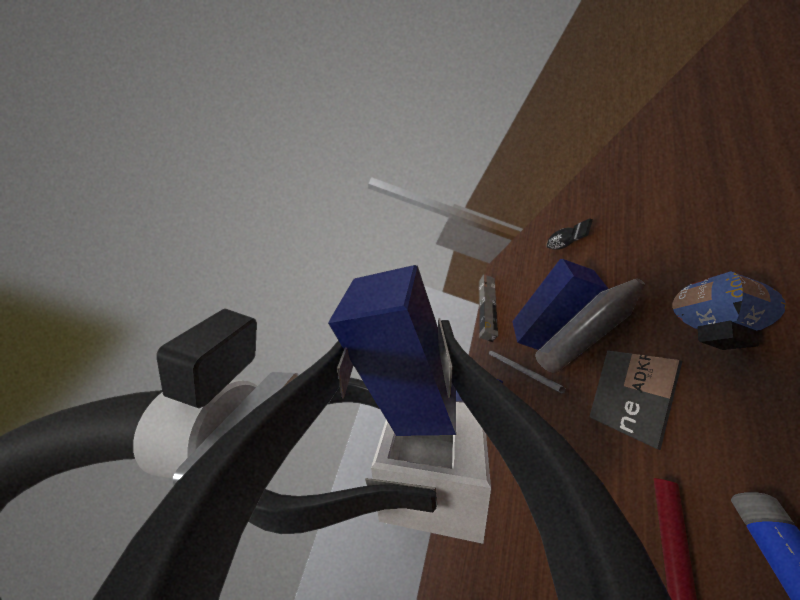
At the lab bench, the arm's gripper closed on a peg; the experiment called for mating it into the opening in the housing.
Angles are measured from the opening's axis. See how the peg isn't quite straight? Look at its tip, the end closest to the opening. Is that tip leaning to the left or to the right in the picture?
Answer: Right
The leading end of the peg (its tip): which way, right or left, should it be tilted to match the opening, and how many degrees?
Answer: Left, 15°
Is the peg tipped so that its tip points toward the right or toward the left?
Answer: Its tip points toward the right.
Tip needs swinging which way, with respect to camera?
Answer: Toward the camera.
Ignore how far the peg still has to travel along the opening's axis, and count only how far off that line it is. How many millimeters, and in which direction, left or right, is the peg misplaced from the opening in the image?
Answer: 2.8 mm, right
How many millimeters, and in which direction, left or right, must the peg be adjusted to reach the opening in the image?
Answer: 2.8 mm, left
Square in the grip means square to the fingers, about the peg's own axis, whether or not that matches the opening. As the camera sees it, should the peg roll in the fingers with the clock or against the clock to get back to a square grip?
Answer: against the clock
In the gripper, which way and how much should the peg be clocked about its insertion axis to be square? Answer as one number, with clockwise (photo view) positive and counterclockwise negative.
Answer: -9°
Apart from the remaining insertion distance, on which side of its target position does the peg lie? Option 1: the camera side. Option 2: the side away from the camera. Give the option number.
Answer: 2
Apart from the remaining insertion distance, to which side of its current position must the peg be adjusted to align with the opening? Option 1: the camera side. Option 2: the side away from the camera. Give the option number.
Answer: 1
